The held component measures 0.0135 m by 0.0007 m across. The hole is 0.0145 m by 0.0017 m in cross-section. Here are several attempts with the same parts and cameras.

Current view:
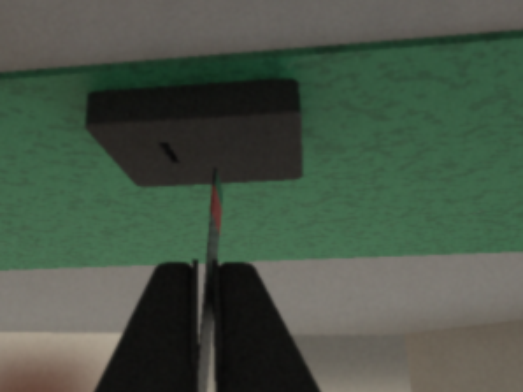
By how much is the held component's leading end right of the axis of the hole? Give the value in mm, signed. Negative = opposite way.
+10.7

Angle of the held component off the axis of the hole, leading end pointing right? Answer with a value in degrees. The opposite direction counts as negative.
+6

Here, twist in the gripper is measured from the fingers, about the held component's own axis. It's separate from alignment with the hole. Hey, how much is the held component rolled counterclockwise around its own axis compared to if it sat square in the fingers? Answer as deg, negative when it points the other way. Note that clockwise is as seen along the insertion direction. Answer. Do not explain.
+8

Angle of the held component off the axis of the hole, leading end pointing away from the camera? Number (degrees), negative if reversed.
+9

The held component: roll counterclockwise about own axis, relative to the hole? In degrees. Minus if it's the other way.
0
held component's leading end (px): [218, 181]
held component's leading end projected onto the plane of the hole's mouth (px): [217, 159]

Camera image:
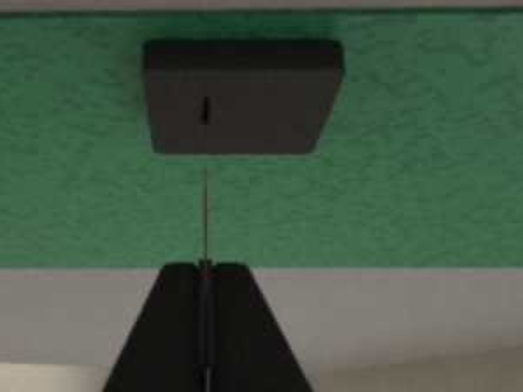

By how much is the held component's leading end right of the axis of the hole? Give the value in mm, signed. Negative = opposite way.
-0.2

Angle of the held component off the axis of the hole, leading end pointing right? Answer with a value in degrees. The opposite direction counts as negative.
0

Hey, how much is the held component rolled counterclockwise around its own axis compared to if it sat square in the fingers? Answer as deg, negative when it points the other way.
0

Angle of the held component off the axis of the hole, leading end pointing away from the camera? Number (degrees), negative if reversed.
0

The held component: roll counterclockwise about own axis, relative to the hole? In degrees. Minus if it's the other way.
0
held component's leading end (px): [205, 178]
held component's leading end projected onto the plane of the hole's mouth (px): [205, 112]

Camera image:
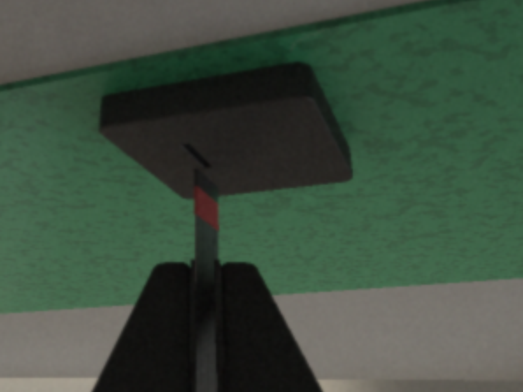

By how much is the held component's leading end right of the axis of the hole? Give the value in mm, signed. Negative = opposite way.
+2.1

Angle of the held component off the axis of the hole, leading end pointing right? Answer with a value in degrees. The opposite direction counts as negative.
0

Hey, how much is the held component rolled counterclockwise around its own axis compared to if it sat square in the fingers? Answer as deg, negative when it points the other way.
+21

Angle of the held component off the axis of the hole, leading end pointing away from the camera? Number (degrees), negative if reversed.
0

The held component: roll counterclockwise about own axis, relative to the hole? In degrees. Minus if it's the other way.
0
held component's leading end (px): [206, 178]
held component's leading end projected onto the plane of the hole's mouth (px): [206, 169]

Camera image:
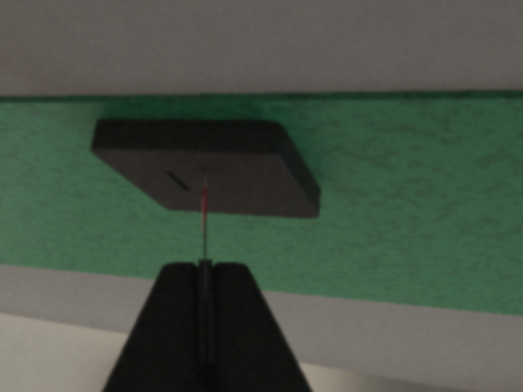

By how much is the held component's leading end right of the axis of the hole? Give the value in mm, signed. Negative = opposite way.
+6.1

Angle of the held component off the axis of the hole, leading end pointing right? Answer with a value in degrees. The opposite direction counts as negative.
-8

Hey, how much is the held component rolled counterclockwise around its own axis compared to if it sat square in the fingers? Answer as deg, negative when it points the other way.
0

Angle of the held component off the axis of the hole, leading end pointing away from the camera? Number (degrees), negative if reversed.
+3

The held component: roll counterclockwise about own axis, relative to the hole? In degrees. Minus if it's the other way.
-19
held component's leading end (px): [204, 178]
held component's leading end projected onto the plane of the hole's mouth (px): [205, 173]

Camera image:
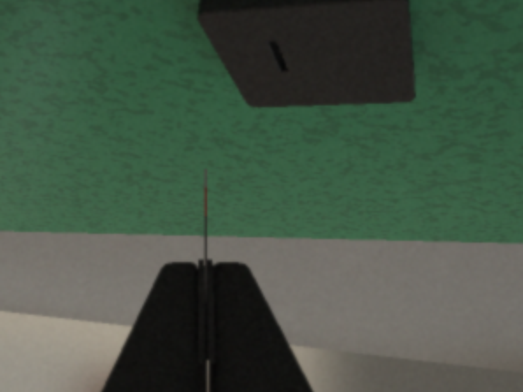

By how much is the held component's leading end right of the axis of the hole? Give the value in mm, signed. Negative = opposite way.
-14.1

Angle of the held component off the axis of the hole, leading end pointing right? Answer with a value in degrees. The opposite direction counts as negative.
-5

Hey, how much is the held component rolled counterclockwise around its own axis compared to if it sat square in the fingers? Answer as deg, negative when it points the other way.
0

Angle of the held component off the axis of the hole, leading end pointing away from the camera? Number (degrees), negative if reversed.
-3

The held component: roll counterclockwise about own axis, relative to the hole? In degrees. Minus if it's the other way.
-17
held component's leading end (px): [205, 176]
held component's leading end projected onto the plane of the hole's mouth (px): [216, 64]

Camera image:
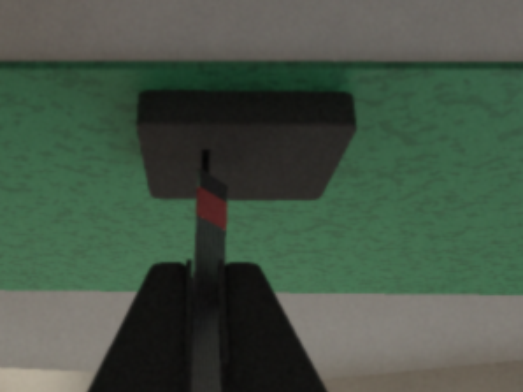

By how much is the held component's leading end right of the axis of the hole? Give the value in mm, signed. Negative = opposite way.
+1.6

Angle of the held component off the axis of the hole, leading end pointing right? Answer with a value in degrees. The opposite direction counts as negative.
+2

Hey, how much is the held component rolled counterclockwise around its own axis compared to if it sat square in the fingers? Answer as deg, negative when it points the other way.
+27

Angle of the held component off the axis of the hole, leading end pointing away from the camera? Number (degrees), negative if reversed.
-1

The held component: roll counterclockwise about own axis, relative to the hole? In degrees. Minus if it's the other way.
+27
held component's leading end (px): [213, 177]
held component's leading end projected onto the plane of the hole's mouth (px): [213, 168]
